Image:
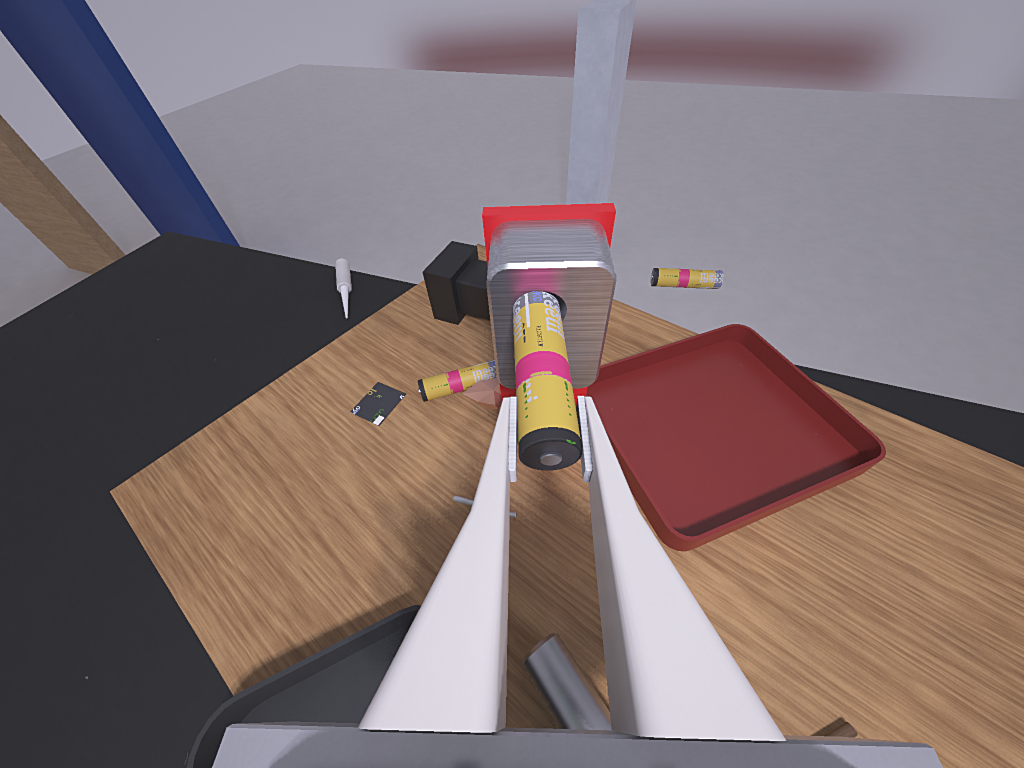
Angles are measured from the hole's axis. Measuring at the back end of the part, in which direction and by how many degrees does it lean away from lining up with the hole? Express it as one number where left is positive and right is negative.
-3°
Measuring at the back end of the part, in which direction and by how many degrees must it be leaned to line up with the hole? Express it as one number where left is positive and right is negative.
+3°
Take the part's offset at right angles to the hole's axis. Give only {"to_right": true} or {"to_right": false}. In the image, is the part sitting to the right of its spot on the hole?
{"to_right": false}
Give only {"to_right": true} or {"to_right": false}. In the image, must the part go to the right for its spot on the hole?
{"to_right": true}
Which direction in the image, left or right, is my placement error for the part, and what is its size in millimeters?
Left, 2 mm
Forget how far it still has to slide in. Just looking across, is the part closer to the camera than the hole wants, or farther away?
closer
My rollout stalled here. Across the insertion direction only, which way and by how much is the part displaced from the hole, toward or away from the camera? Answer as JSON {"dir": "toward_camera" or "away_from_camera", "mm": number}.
{"dir": "toward_camera", "mm": 1}
